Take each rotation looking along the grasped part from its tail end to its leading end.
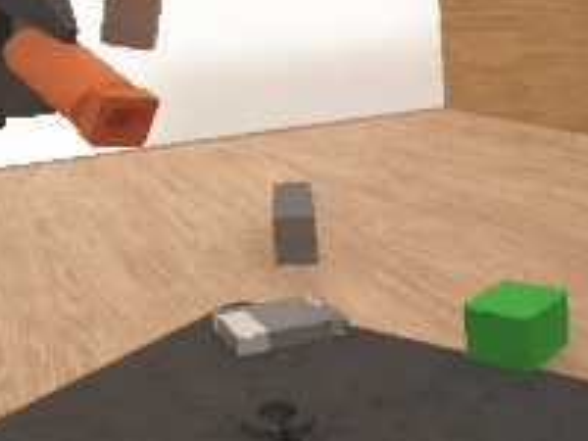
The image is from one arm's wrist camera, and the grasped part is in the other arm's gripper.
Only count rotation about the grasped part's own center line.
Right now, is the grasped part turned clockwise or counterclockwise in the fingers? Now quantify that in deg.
Counterclockwise, 12°
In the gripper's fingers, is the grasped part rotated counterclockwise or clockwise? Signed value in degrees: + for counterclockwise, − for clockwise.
12
